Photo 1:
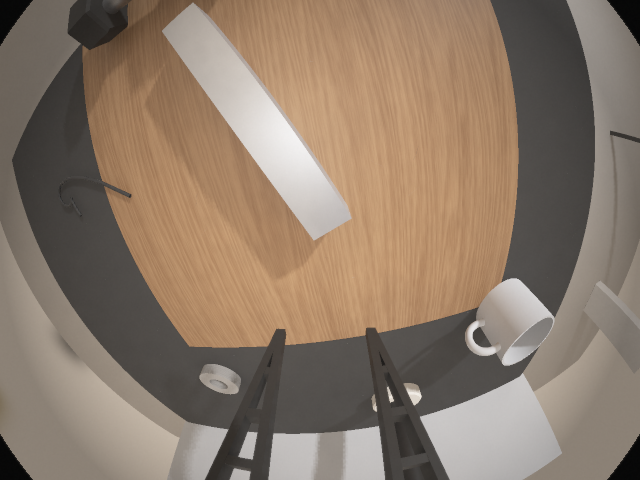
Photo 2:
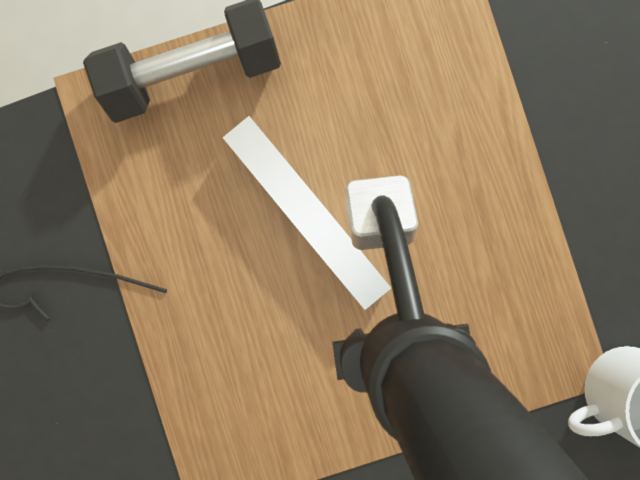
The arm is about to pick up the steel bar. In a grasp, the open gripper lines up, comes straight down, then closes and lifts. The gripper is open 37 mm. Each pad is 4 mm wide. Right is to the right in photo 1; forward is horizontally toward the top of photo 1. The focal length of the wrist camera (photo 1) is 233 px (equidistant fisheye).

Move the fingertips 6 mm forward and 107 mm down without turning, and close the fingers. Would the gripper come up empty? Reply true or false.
true

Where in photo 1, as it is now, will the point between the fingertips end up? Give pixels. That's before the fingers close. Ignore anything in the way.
[324, 228]
